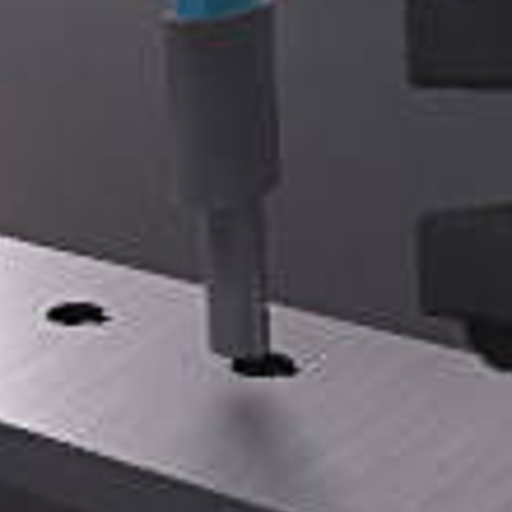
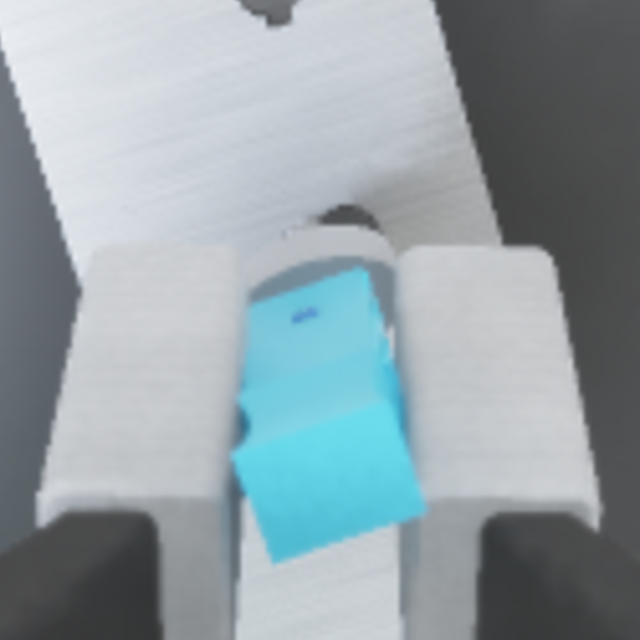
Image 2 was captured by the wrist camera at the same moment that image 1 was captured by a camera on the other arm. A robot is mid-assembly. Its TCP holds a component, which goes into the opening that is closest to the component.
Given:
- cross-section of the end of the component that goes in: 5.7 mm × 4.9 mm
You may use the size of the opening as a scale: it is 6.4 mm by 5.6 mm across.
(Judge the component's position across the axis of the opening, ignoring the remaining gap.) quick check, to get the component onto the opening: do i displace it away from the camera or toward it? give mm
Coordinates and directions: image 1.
away from the camera, 2 mm
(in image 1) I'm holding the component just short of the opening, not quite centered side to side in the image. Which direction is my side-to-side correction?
Rightward.
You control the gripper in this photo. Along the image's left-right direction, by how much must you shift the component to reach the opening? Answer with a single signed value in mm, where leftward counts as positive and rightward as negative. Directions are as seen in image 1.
-2 mm
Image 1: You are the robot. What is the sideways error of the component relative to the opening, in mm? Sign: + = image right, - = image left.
-2 mm
